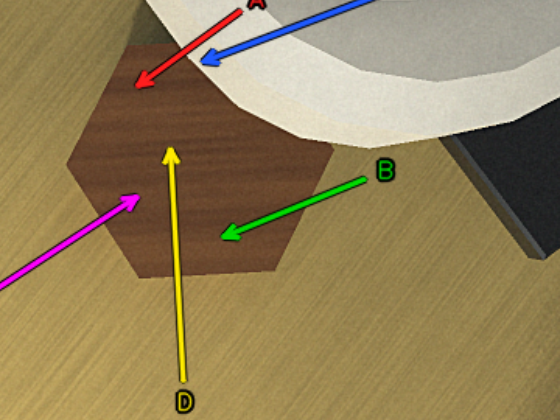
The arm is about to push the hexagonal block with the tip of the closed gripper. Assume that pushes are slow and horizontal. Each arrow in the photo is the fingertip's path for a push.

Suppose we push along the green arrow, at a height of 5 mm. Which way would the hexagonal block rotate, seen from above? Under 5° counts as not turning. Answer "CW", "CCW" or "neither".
CW

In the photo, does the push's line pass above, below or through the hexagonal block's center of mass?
Below it

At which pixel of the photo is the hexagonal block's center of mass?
(196, 161)

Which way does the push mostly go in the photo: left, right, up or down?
left

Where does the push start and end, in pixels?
From (364, 179) to (224, 236)
